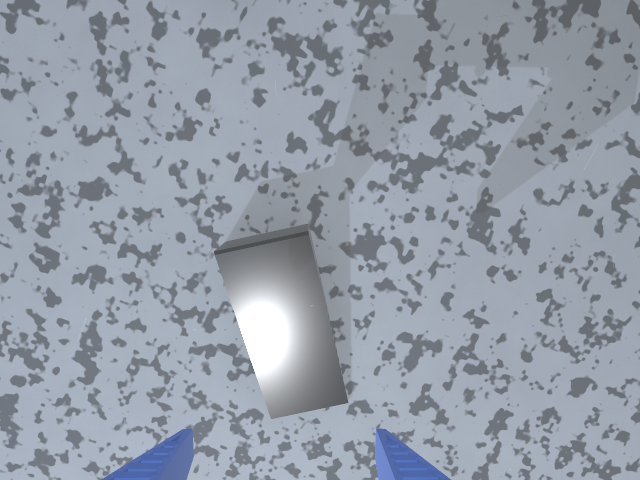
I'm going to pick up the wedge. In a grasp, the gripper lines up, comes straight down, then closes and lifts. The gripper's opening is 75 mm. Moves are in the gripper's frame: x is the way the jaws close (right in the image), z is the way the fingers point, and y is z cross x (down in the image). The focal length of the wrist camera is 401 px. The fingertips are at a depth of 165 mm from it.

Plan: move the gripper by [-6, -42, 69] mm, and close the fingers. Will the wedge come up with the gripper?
Yes.

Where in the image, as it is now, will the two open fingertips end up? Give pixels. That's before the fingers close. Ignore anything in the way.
[216, 293] and [349, 294]

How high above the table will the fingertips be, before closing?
11 mm

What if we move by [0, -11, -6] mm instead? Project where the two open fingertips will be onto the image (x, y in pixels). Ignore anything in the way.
[187, 427] and [378, 427]

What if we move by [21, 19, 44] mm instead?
[258, 419] and [400, 419]

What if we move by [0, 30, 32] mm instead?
[214, 454] and [363, 454]

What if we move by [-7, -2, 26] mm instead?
[193, 402] and [351, 402]

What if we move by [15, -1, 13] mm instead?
[235, 421] and [403, 421]
